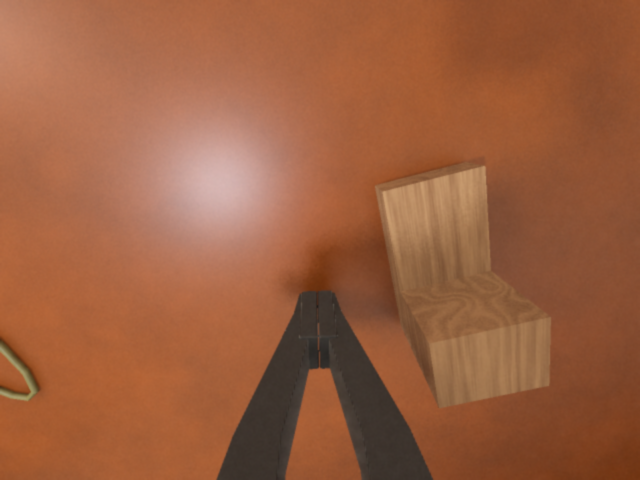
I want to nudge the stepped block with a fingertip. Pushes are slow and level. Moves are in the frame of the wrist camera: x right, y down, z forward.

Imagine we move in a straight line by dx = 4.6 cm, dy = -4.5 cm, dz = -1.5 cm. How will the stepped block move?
It slides, and turns clockwise by about 30° (seen from above).
